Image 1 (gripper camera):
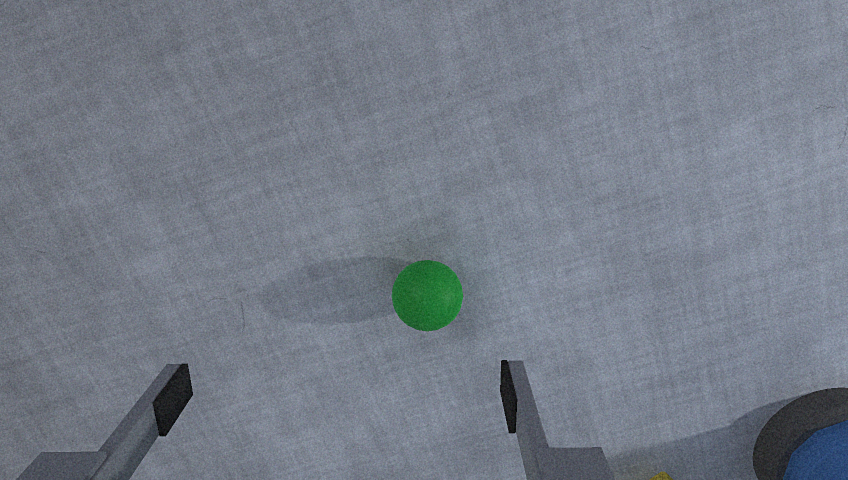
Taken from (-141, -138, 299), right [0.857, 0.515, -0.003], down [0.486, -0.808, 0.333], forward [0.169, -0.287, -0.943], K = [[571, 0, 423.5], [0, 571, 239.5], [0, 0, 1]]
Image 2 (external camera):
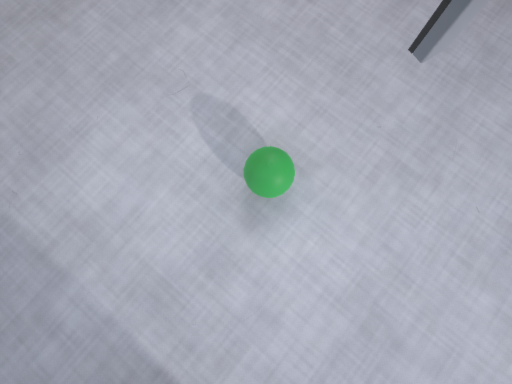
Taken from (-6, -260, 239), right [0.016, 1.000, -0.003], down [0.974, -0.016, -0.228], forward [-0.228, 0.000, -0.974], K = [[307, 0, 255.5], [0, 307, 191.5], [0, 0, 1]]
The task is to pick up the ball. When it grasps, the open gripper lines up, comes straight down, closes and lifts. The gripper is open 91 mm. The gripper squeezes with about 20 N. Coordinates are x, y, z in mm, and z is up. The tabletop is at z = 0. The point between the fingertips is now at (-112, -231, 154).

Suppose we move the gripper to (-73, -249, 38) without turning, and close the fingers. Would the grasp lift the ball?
No

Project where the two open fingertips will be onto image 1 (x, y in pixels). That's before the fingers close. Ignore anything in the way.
(338, 309) and (517, 307)

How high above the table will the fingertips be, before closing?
38 mm
